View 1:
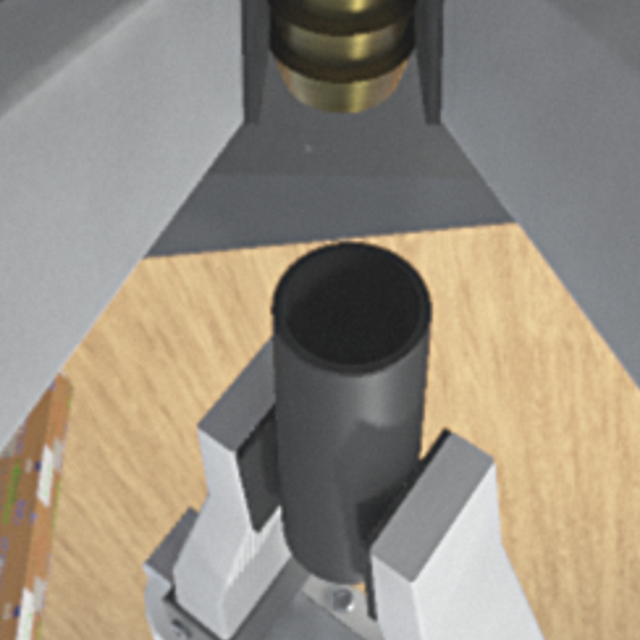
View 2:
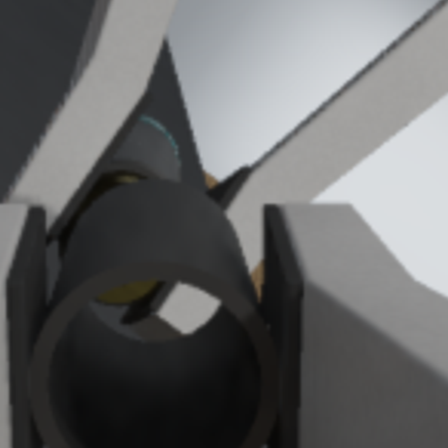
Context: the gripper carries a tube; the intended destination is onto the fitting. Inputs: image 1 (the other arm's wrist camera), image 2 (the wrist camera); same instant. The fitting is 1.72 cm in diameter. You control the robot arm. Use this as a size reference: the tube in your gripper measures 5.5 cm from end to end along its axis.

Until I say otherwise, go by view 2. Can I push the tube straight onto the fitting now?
No. Move the tube 5 mm to the left and 5 mm toward the bottom of the picture. Then slide it straight on.
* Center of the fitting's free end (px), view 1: [341, 70]
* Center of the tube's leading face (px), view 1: [351, 304]
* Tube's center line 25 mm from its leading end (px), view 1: [350, 412]
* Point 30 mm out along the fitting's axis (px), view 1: [340, 236]
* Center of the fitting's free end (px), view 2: [116, 255]
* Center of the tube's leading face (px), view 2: [154, 267]
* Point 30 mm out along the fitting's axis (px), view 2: [111, 298]
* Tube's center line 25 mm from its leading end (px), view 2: [154, 311]
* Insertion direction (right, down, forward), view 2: [0.01, -0.23, 0.97]
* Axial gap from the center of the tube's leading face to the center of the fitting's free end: 35 mm
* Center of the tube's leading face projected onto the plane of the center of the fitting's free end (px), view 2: [154, 222]
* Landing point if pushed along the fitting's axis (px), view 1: [354, 114]

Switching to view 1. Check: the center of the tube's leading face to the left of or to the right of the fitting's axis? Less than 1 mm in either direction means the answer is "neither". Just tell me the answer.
Right

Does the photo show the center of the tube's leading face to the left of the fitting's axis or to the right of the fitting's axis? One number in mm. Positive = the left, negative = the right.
-2
